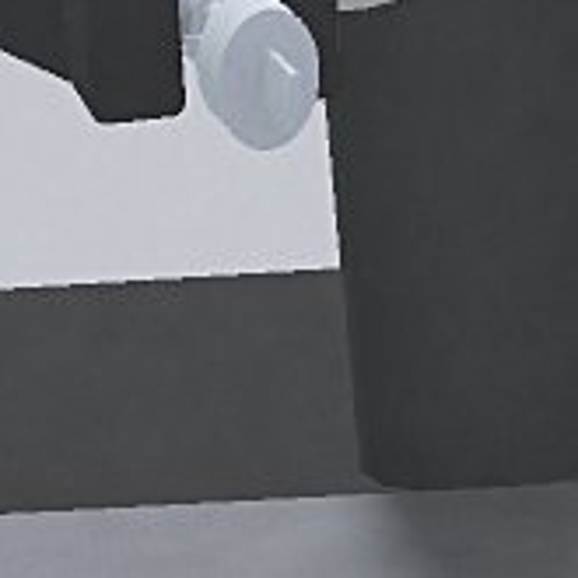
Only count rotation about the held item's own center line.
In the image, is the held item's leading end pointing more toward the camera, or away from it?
toward
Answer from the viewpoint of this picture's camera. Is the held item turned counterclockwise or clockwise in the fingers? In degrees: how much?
9.7° clockwise
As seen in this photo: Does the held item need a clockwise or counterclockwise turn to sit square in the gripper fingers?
counterclockwise
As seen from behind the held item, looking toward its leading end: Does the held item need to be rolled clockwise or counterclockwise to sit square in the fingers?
clockwise
